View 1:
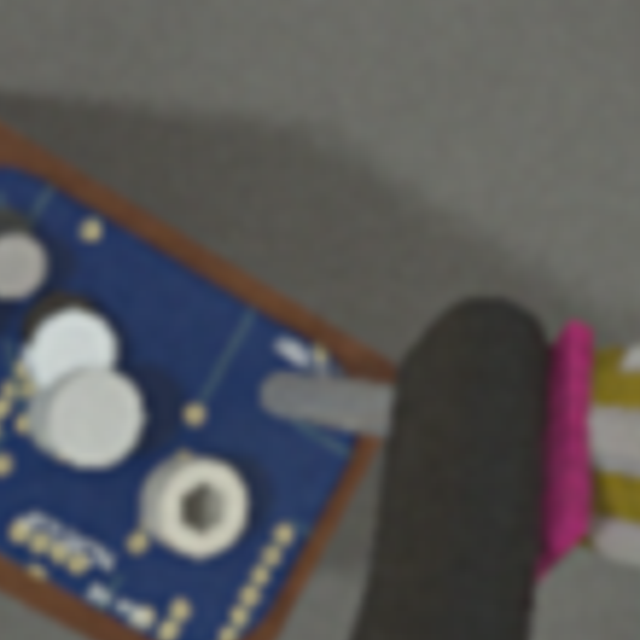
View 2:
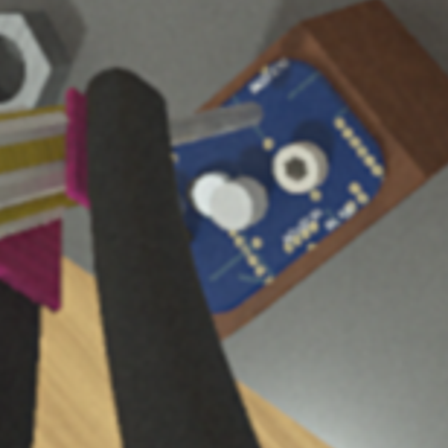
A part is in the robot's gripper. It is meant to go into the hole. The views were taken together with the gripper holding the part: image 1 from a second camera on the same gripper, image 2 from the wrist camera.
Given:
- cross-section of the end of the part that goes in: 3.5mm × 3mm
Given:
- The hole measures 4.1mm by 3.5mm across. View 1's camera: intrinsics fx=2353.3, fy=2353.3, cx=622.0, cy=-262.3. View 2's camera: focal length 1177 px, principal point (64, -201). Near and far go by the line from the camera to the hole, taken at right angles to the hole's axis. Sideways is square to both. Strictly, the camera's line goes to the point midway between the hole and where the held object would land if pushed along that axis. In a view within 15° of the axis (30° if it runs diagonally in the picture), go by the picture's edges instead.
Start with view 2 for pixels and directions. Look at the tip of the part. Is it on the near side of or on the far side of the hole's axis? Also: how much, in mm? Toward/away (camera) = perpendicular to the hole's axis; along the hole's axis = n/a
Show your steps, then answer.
View 2: tip at (254, 113), hole at (295, 169)
View 1: tip at (279, 393), hole at (202, 508)
Let g be the gap along the axis, d the offset away from view 2's camera, and s the offset downward in view 2
s ≈ -9.7 mm
In view 2 it looks 2.7 mm out along the axis: 0.32 g + 0.94 d + 0.07 s = 2.7
In view 1 it looks 2.3 mm out along the axis: 0.3 g - 0.83 d - 0.46 s = 2.3
Solving: g = 1.4 mm, d = 3.1 mm
=> 3.1 mm to the far side
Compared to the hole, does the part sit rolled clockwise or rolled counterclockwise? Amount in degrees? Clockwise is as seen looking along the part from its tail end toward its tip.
Unclear from this view: probably between 1 degree clockwise and 31 degrees counterclockwise. A closer look or another angle would help.
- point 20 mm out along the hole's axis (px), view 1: (283, 538)
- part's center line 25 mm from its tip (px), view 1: (389, 411)
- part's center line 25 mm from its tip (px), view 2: (192, 127)
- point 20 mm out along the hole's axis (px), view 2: (253, 185)
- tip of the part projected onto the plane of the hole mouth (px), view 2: (257, 112)
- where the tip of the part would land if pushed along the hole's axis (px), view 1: (274, 391)
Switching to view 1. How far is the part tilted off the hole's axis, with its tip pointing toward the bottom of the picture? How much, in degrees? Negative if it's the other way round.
1
